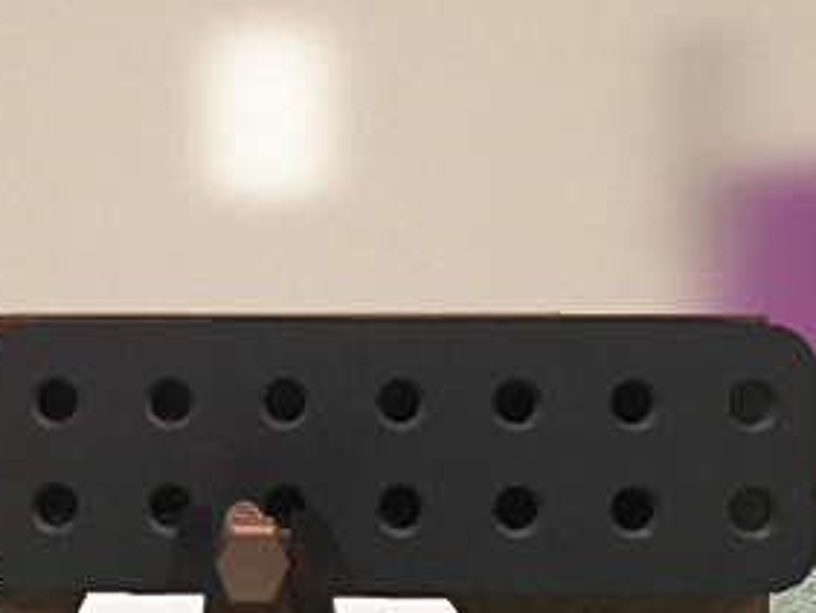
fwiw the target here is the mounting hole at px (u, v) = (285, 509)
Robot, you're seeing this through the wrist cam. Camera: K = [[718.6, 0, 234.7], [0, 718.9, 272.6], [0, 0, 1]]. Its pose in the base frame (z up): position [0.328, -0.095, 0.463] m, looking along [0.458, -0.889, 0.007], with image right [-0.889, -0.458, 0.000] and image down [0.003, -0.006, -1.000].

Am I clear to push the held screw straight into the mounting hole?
Not yet. Tilt the held screw's back end 4 deg to the left and 2 deg away from the viewer, pivoting on its tip. Move the held screw 10.8 mm to the right and 1.4 mm toward the viewer. Then slide it straight in.

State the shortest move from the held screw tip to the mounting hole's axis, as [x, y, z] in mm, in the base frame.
[-9.6, -4.7, 2.1]

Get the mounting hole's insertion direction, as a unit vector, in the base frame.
[0.44, -0.90, 0.00]

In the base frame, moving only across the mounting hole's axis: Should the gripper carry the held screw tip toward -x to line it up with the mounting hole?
Yes

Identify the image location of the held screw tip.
[243, 520]

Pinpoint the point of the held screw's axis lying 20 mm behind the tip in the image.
[248, 546]

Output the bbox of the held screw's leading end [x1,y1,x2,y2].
[224, 501, 262, 539]

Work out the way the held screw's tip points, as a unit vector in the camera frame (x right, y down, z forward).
[-0.05, 0.05, 1.00]

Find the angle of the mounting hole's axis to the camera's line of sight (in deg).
18

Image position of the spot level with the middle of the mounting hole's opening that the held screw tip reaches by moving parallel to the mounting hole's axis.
[243, 517]
